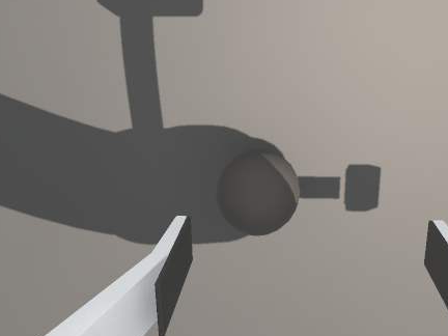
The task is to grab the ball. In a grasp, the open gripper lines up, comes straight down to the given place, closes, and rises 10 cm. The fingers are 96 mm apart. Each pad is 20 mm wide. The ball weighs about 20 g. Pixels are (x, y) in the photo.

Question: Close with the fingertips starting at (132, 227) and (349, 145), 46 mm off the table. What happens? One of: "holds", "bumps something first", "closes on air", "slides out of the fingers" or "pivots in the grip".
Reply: closes on air
